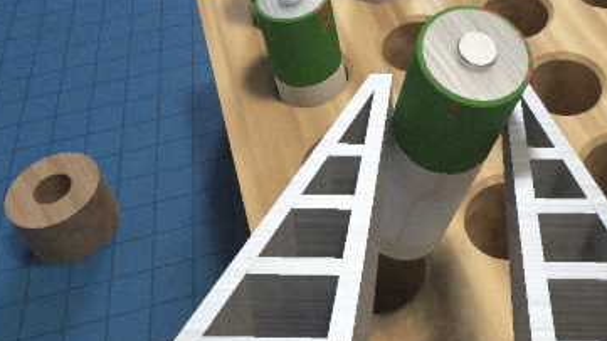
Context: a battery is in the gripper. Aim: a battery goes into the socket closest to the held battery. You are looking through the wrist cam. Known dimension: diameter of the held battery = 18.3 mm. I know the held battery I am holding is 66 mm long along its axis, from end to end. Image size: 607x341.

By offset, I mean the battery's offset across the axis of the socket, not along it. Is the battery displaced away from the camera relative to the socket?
Yes
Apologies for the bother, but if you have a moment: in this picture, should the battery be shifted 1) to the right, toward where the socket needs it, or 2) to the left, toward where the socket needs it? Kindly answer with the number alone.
2
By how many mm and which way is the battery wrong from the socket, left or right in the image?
6.8 mm right
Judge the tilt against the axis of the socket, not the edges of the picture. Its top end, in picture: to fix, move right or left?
left
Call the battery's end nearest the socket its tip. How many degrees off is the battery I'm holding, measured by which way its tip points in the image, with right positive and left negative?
-12°
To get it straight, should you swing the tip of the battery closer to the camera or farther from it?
closer
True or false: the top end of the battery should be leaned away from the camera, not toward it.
True
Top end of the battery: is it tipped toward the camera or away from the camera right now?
toward
